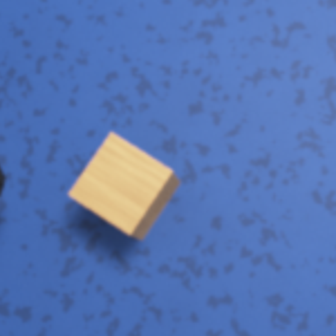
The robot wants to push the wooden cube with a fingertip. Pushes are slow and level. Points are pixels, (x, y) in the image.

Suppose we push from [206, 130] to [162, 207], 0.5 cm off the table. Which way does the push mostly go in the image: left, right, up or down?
down

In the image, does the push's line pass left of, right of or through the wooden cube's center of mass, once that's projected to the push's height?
Right of it

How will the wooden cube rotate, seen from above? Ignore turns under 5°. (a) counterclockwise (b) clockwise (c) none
b
